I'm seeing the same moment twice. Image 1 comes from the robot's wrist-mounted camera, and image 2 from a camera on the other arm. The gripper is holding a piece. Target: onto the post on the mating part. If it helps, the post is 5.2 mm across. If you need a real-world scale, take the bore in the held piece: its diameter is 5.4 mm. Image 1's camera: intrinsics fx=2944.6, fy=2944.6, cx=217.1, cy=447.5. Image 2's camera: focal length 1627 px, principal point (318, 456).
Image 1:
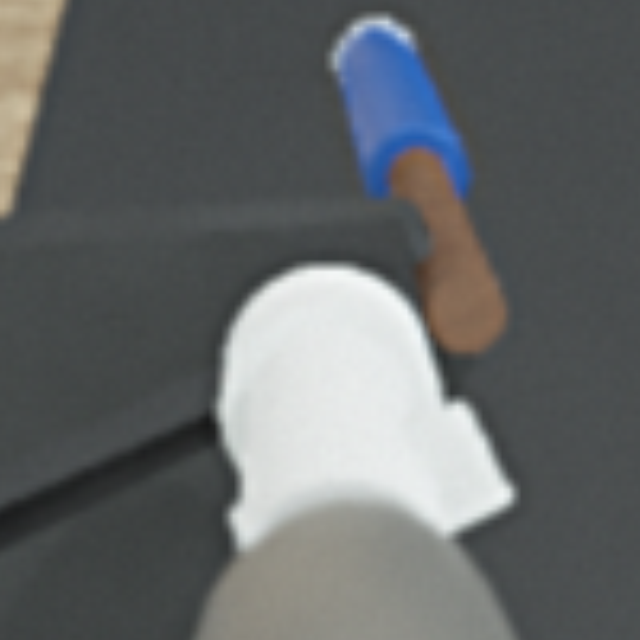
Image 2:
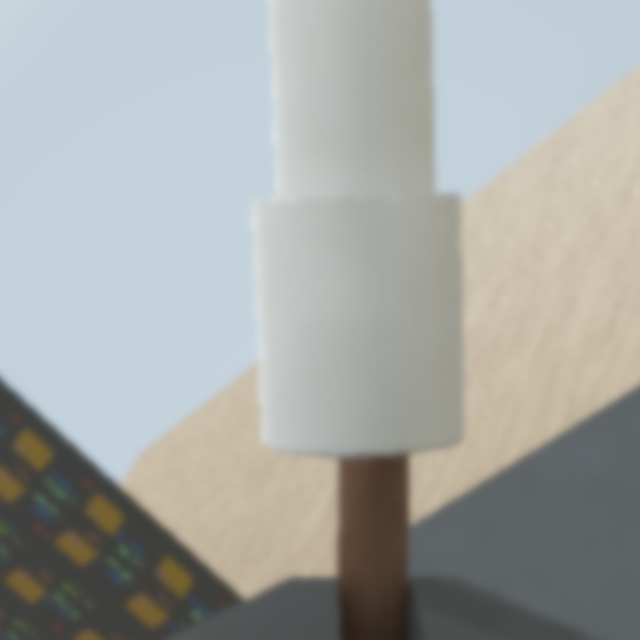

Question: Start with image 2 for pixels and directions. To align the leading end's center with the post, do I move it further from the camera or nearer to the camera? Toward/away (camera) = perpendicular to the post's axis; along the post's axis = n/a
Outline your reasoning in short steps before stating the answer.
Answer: Leading end at (364, 441), post at (373, 424)
Gap along the axis ≈ 0.4 mm
Pushed straight on, it lands at (364, 447)
Its miss has a component of 23.1 px nearer to the camera
Scale that way ≈ 2.4 px/mm
Offset = 23.1 / 2.4 = 9.6 mm
Answer: Further
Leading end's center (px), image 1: (327, 367)
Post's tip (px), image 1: (465, 314)
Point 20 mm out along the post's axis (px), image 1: (488, 377)
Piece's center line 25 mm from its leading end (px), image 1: (333, 440)
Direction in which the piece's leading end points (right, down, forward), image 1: [0.02, -0.19, 0.98]
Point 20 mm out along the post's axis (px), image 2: (375, 134)
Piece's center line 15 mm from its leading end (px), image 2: (357, 206)
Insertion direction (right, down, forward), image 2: [0.00, 0.98, 0.17]
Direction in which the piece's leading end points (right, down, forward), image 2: [0.03, 0.99, 0.16]
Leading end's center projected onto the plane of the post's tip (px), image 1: (326, 366)
